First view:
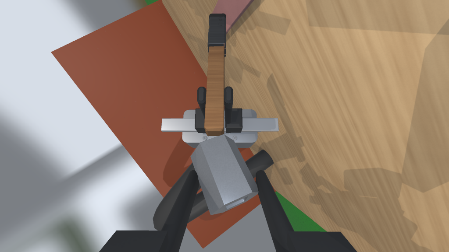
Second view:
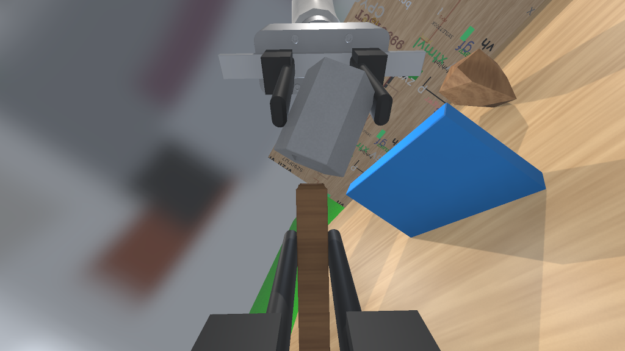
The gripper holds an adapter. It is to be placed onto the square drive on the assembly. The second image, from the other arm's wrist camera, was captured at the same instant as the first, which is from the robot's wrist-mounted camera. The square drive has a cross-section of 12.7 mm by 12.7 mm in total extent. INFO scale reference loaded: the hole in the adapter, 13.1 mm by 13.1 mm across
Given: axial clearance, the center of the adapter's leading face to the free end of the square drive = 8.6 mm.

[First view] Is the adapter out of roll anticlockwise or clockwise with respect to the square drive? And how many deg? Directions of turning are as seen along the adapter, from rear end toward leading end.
4° clockwise
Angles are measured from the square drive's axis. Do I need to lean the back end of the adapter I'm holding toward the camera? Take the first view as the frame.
No.
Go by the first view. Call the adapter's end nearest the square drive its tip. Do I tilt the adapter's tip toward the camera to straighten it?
Yes.
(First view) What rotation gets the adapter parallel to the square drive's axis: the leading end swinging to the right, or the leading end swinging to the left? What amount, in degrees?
23° right
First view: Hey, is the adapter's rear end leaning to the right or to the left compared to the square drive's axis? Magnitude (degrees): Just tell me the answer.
23° right
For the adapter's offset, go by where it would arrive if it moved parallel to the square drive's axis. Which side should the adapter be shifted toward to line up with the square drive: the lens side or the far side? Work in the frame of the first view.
the lens side
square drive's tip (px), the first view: (214, 133)
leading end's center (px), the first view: (212, 147)
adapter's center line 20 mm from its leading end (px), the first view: (224, 175)
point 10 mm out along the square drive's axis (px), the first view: (214, 147)
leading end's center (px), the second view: (307, 163)
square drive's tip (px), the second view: (311, 183)
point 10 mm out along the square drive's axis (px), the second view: (311, 160)
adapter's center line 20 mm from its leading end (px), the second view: (326, 119)
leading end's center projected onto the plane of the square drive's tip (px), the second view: (308, 184)
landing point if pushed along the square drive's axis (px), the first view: (213, 136)
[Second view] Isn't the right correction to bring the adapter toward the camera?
No
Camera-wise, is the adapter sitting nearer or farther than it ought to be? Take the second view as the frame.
nearer
